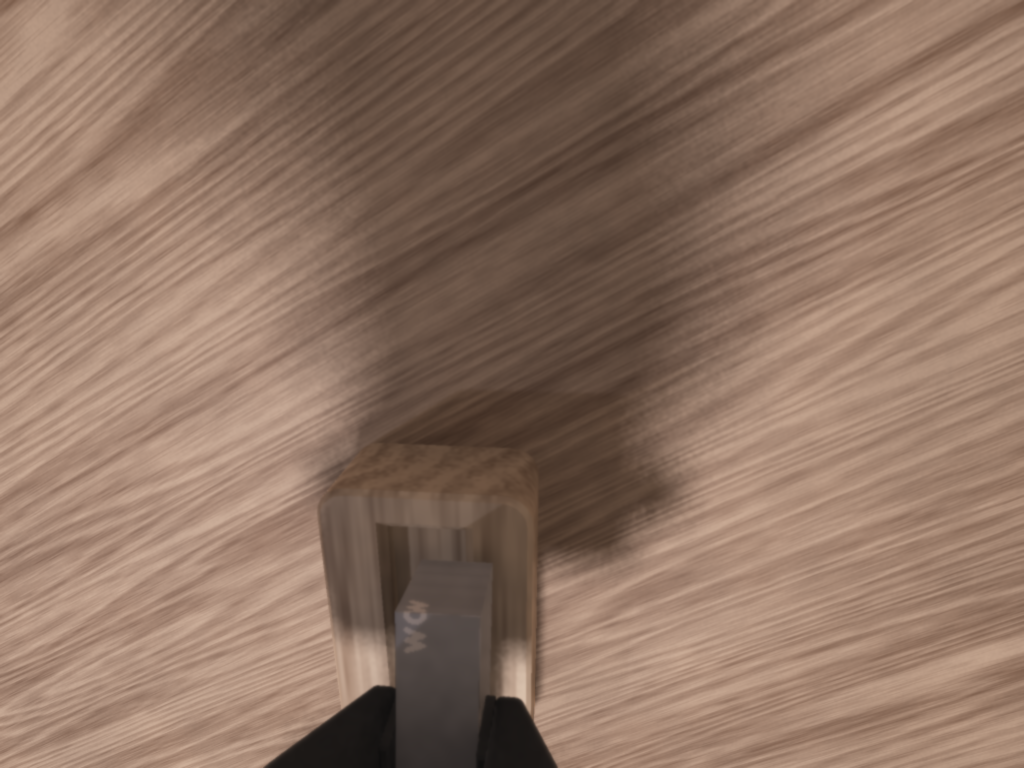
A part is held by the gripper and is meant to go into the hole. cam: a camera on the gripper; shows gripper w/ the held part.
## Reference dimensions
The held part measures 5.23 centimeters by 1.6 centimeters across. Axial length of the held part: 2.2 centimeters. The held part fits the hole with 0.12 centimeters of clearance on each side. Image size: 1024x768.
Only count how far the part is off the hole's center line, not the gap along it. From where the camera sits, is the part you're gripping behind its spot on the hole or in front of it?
Behind

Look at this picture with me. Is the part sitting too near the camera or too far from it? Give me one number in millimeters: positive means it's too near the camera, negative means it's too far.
-0.9 mm

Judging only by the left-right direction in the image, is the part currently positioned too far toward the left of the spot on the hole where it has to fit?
No

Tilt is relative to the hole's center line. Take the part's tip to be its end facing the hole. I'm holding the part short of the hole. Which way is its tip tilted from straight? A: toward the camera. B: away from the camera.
B
